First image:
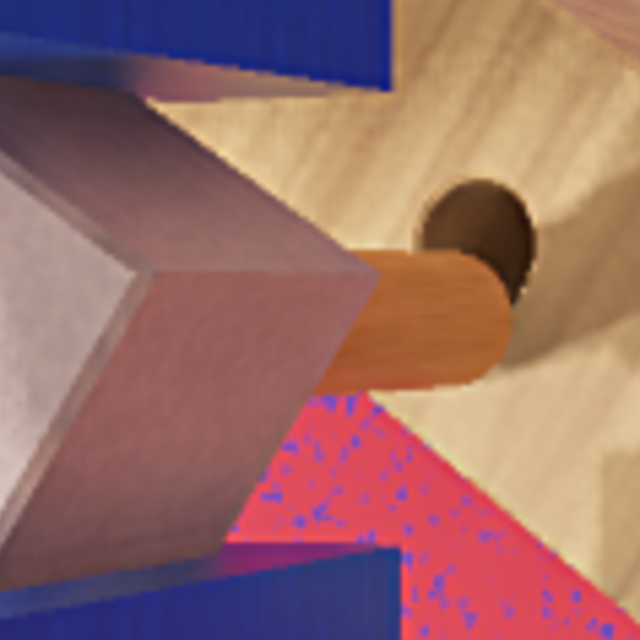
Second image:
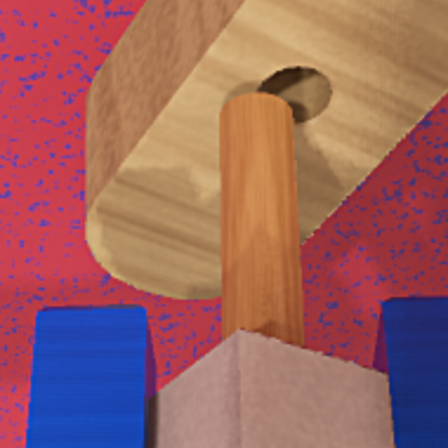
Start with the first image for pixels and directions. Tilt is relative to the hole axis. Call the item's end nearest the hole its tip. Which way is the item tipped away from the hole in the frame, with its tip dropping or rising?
rising
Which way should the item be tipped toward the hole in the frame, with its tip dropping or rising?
dropping
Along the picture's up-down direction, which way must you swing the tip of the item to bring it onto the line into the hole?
Downward
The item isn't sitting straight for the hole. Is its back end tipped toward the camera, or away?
Toward
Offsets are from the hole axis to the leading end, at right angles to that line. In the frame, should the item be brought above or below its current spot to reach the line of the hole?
Above
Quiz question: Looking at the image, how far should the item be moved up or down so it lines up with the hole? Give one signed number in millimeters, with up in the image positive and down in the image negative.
+4.1 mm
